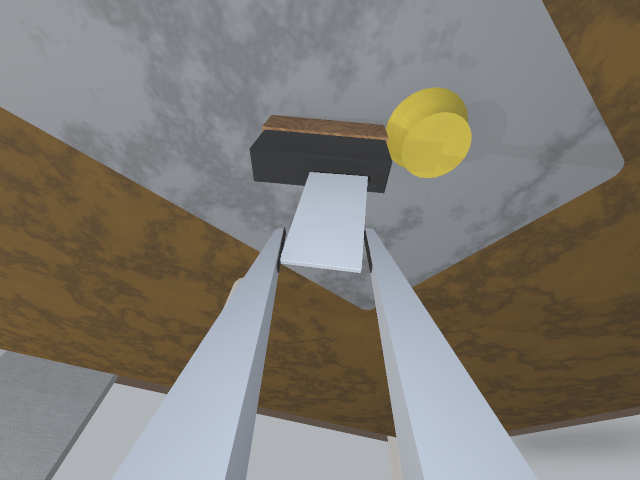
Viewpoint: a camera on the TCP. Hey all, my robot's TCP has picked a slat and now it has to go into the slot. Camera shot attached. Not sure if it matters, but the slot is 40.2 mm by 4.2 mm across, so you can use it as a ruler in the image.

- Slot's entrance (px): (342, 176)
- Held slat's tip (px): (338, 175)
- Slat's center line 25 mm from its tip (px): (333, 199)
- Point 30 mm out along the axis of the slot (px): (341, 200)
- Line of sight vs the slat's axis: 34°
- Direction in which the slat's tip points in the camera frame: [0.15, -0.74, 0.66]
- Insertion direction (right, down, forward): [0.07, -0.66, 0.75]
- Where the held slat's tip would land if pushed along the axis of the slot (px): (338, 173)
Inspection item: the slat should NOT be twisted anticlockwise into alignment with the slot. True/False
True
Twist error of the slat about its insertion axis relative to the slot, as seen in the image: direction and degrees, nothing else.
counterclockwise 4°
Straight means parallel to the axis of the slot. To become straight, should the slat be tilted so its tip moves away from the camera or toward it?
It should be tilted so its tip moves away from the camera.
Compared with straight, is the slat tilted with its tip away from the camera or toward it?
It's tilted with its tip toward the camera.
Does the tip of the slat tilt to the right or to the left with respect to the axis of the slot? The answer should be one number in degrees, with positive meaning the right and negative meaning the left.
5
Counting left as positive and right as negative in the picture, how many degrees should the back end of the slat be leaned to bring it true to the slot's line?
-5°
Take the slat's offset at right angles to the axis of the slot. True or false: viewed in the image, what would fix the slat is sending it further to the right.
True
